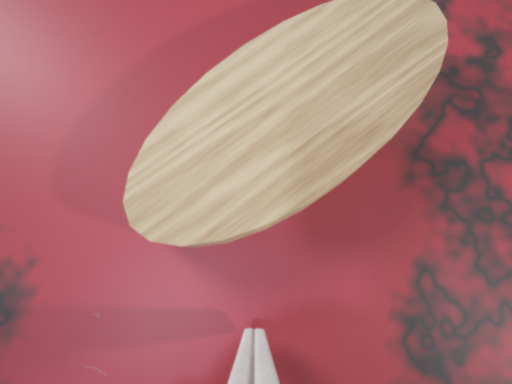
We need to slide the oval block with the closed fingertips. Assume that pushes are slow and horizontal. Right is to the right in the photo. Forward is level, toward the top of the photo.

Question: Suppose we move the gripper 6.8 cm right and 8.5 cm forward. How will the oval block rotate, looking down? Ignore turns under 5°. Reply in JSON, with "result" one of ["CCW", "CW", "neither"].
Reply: {"result": "neither"}
